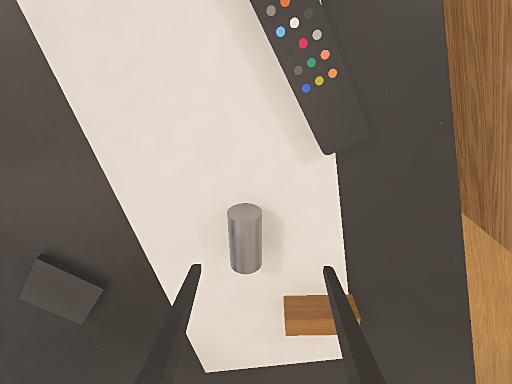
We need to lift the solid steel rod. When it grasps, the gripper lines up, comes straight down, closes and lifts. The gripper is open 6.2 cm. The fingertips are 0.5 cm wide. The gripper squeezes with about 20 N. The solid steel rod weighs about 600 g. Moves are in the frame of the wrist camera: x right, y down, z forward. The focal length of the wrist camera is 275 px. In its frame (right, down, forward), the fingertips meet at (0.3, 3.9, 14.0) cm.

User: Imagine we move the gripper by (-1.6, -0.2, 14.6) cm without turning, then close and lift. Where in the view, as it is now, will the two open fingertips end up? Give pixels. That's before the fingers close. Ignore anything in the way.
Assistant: (213, 227) and (273, 228)

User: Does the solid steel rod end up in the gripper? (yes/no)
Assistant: no
